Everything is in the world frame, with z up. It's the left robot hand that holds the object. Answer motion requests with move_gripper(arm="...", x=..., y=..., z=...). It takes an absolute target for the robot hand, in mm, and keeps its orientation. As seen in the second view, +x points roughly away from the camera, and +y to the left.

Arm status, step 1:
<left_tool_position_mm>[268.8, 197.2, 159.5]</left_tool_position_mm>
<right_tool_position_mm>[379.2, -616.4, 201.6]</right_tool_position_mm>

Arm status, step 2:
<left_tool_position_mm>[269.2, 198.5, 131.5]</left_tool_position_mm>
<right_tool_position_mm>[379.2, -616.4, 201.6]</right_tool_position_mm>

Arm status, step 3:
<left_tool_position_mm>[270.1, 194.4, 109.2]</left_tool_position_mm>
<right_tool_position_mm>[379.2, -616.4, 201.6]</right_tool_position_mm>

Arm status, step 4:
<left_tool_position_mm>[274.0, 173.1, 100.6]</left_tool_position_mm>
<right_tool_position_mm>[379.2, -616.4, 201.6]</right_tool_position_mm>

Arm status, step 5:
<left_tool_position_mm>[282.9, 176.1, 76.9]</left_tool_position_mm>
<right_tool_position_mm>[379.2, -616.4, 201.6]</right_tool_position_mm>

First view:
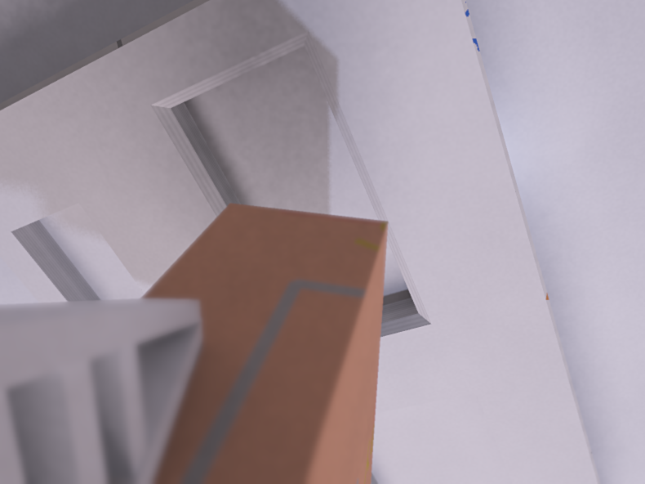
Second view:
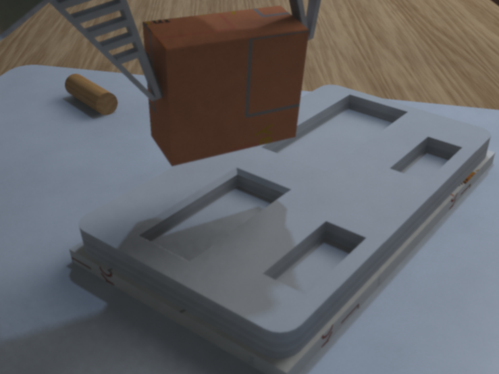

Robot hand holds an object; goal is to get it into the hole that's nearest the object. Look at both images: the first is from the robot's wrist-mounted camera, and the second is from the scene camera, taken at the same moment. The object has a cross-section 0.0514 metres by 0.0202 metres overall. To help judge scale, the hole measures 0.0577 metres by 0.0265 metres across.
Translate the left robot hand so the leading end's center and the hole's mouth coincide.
move_gripper(arm="left", x=274.7, y=181.2, z=48.9)
